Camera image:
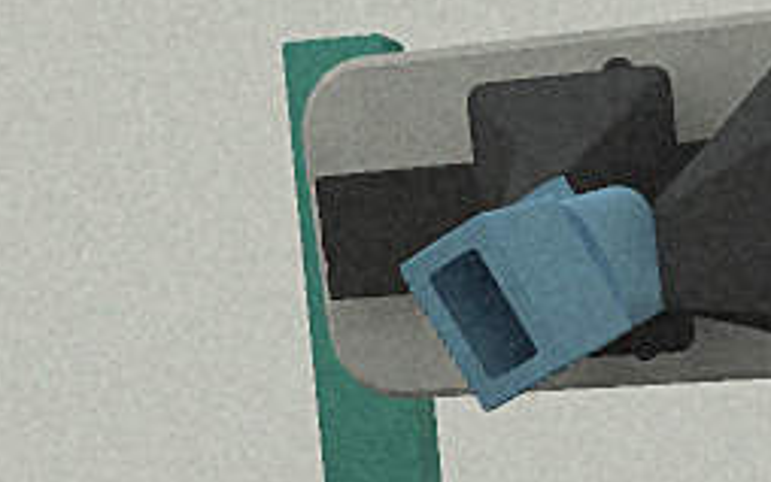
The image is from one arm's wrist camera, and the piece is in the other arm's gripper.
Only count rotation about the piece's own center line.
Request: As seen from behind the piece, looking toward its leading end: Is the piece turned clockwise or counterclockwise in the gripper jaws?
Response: Clockwise
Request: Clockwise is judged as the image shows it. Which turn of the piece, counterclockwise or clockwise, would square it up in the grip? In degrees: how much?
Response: 26° clockwise
